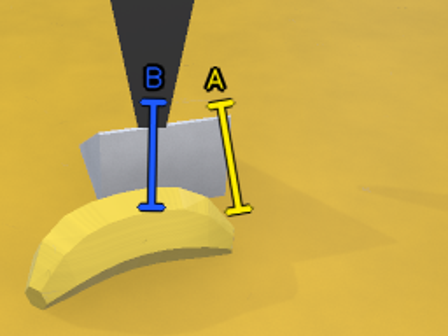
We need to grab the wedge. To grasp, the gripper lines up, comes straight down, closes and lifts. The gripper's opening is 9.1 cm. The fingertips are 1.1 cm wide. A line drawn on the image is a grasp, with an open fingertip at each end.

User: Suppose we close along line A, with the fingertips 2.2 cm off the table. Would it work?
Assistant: No
